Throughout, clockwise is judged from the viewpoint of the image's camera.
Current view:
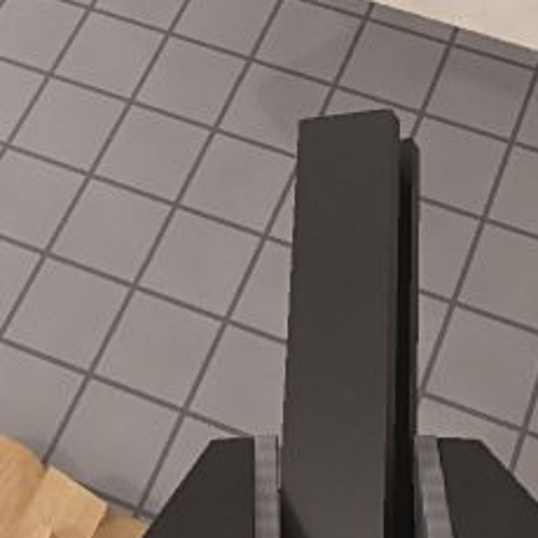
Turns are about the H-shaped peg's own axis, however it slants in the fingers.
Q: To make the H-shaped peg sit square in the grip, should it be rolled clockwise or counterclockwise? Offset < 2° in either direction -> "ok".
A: Clockwise
